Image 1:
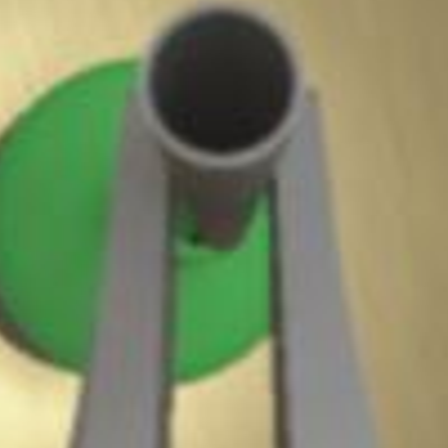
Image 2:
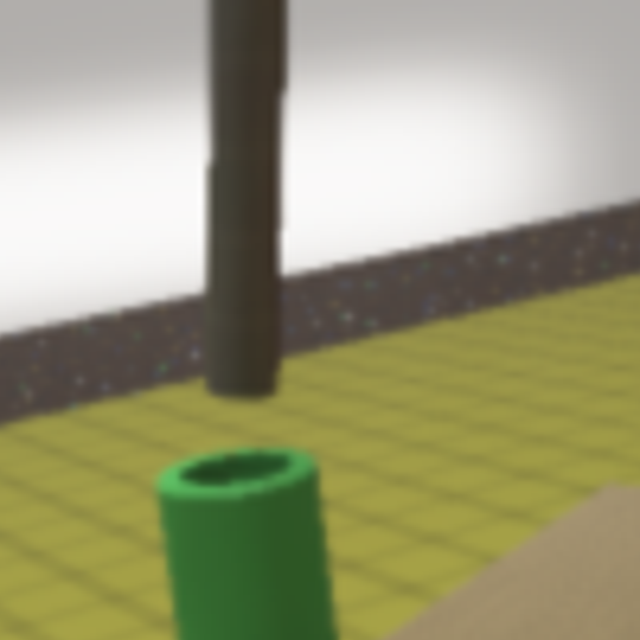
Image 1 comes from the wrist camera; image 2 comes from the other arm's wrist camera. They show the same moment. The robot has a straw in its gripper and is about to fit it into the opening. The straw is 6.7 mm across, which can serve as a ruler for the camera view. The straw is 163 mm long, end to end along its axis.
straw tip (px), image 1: (222, 228)
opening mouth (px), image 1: (202, 209)
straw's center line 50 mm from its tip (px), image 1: (222, 211)
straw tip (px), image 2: (242, 387)
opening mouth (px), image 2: (236, 468)
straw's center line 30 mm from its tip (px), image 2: (247, 55)
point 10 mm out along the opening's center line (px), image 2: (221, 360)
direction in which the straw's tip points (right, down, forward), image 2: [-0.02, 0.93, 0.37]
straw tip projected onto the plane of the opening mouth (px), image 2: (251, 459)
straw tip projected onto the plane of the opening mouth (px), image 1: (211, 230)
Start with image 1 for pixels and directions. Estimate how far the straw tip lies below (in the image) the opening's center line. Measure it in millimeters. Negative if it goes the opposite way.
2.8
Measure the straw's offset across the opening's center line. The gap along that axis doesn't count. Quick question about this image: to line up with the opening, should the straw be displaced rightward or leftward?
It should be displaced leftward.
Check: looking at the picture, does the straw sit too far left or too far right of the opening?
Too far right
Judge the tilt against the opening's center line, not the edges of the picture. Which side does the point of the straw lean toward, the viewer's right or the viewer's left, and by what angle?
The viewer's right, 12°
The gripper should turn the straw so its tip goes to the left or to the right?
So the tip goes to the left.
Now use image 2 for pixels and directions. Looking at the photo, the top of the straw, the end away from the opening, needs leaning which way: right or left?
left
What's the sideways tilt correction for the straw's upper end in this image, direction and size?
Left, 7°
